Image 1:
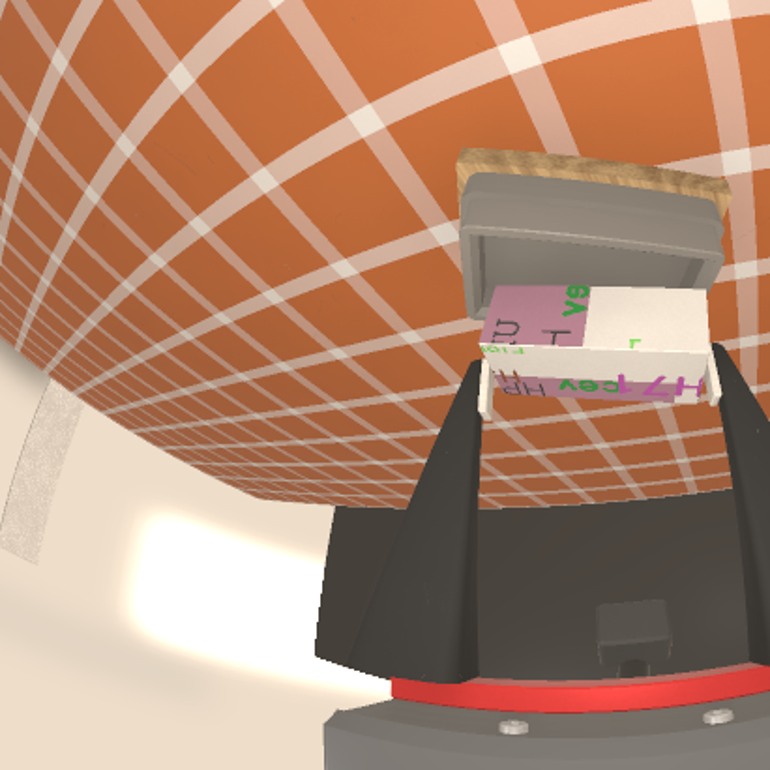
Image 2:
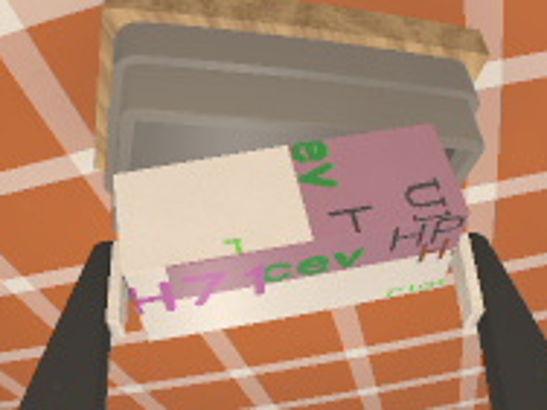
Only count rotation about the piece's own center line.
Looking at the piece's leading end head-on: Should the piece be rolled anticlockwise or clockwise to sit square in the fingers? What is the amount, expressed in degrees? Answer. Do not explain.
anticlockwise, 2.2 degrees

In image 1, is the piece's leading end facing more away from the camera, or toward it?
away
